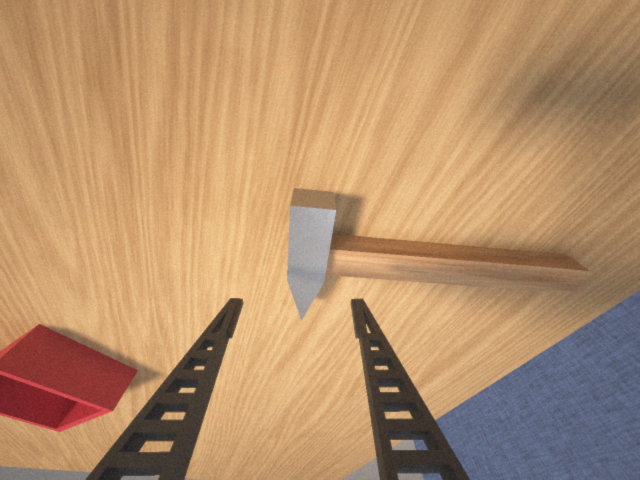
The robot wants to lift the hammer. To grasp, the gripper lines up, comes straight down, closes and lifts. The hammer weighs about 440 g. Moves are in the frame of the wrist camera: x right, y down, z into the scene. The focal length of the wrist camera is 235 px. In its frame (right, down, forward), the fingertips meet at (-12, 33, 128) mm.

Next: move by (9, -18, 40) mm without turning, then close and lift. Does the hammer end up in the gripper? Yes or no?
No

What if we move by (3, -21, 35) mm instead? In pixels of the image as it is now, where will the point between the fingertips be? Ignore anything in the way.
(306, 257)

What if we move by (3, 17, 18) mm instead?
(304, 321)

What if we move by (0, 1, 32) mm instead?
(301, 290)

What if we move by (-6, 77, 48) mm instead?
(294, 386)

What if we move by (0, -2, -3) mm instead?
(296, 297)

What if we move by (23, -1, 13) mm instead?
(338, 293)
